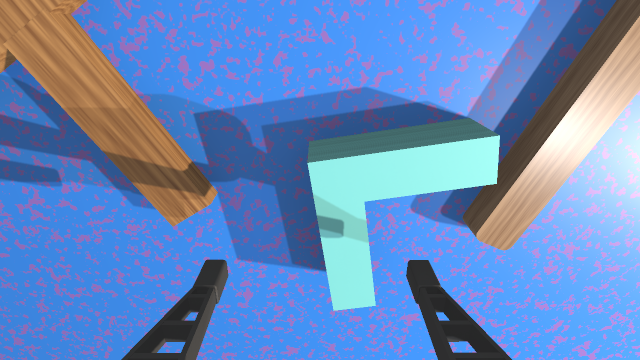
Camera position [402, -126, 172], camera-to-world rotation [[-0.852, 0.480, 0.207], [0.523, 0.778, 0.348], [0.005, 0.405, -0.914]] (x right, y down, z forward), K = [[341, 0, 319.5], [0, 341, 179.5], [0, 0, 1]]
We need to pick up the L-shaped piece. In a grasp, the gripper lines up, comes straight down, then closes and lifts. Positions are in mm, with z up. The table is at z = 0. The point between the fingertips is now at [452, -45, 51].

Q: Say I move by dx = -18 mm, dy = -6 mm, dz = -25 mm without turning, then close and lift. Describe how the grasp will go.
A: It's held firmly, and lifts cleanly.

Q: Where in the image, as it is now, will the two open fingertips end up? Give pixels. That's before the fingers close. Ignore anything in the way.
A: [262, 211] and [423, 211]

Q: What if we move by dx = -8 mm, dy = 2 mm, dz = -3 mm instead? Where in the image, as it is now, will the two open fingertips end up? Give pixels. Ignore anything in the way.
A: [246, 260] and [423, 260]

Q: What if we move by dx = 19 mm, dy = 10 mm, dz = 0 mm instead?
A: [207, 300] and [378, 300]
